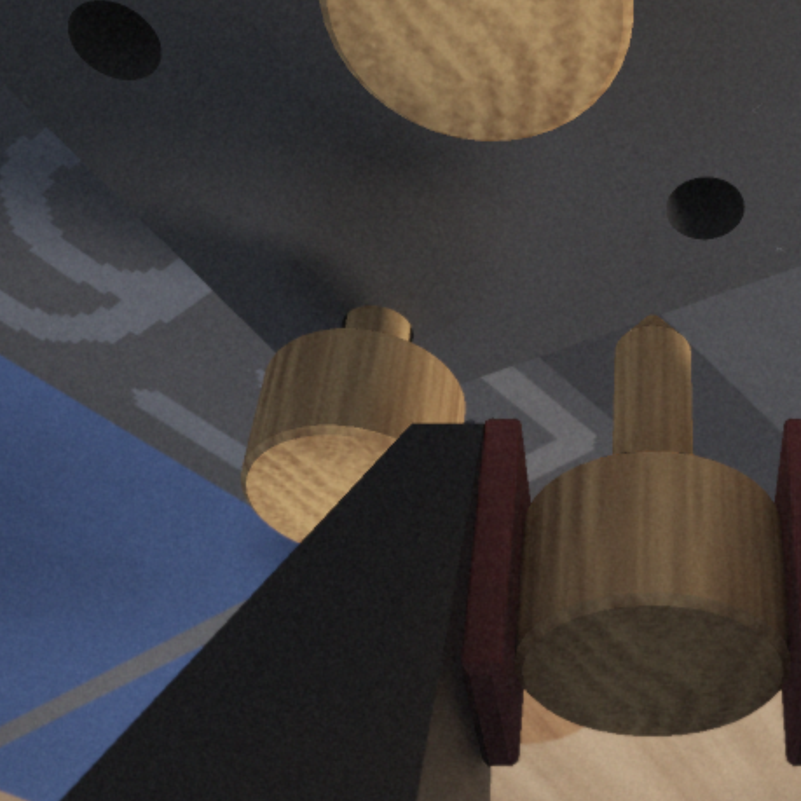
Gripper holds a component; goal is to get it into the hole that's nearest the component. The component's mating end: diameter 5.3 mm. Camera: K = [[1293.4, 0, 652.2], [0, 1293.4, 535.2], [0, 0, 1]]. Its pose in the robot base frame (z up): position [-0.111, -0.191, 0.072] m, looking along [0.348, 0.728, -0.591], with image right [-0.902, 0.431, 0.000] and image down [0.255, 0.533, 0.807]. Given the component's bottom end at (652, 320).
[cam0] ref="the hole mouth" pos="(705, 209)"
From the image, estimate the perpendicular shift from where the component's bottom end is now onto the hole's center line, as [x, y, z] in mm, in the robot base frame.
[-3.7, 1.4, 0.0]

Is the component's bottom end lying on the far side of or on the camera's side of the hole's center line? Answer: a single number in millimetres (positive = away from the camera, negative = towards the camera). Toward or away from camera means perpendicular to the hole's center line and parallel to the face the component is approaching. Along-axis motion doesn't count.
0.2

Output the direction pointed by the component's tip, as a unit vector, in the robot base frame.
[0.00, 0.00, -1.00]

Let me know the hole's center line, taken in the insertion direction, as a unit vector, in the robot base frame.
[0.00, 0.00, -1.00]

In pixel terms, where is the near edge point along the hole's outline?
(705, 176)

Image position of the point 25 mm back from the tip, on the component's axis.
(652, 619)

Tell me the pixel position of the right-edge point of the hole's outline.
(744, 208)

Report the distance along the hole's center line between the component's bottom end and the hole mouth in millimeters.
11.6 mm

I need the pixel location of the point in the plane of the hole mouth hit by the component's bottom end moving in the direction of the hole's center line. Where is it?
(652, 212)

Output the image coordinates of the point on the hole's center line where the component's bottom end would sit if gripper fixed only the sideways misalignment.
(709, 317)
